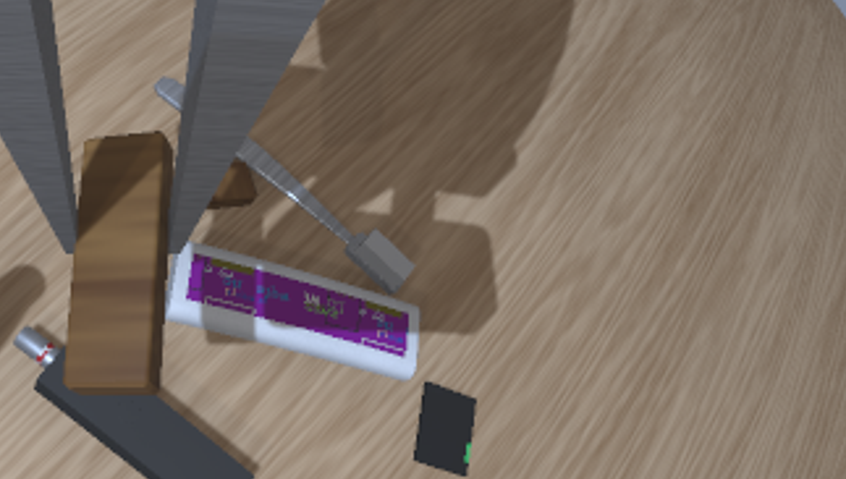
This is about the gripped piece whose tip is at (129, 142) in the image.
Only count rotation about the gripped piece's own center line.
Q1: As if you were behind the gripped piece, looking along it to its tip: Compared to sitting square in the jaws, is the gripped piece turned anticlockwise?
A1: Yes
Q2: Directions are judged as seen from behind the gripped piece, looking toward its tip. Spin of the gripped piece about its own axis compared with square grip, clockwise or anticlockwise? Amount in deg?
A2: 18.9° anticlockwise
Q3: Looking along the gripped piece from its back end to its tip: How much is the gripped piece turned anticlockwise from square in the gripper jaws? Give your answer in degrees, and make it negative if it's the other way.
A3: 18.9
